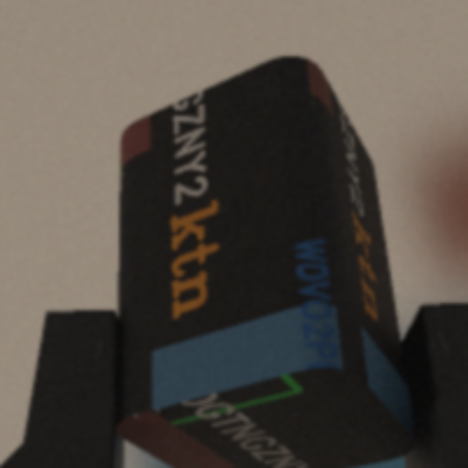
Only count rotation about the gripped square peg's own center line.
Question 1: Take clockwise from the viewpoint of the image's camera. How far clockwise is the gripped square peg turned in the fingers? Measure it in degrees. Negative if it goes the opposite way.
-30
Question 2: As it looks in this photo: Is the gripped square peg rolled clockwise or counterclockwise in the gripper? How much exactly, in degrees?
30° counterclockwise
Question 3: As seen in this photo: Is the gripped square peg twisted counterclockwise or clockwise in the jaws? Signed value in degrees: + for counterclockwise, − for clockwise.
30
